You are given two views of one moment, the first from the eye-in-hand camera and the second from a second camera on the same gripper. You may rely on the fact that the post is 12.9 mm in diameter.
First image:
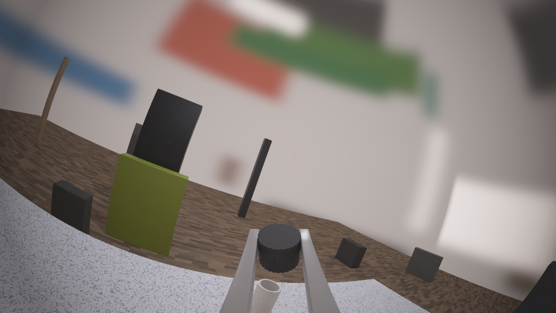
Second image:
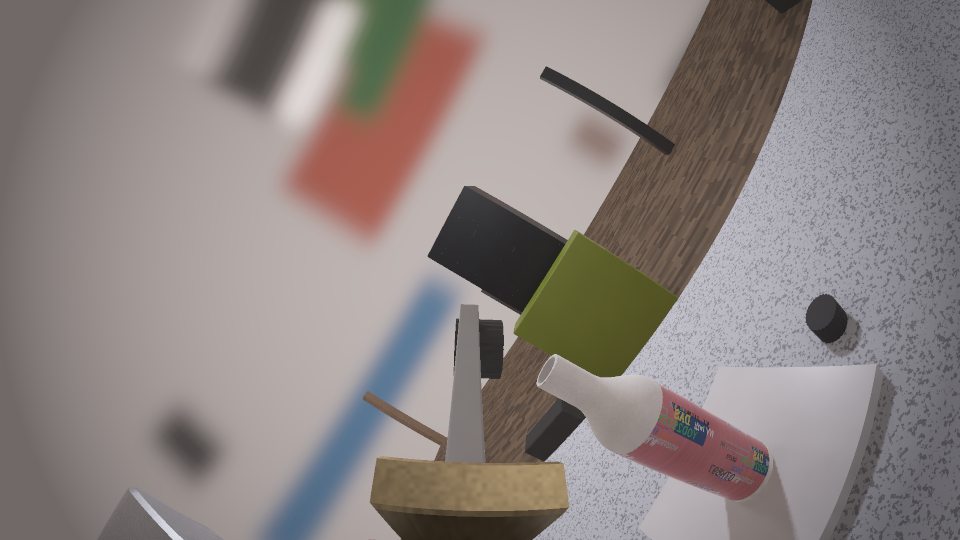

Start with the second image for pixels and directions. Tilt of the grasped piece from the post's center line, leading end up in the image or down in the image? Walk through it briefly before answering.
Leading end at [500, 349]
10 mm back along its center line: [470, 348]
If it were straight, that would be at [474, 334]
The difference has a component of 14.1 px down in the image
At about 2.99 px/mm, that's 14.1 / 2.99 = 4.7 mm
Its rear end leans asin(4.7 / 10) = 28° that way, so its leading end points up in the image
Final answer: Up
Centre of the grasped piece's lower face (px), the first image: [279, 258]
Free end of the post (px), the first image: [270, 285]
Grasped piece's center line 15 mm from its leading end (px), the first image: [279, 235]
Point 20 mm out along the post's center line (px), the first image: [283, 254]
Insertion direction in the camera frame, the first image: [-0.33, 0.94, -0.08]
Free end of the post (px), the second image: [546, 370]
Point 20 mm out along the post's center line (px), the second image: [495, 341]
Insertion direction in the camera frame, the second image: [0.86, 0.51, -0.03]
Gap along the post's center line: 17.3 mm
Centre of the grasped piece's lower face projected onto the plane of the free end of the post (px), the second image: [544, 373]
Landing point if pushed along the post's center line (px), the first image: [267, 285]
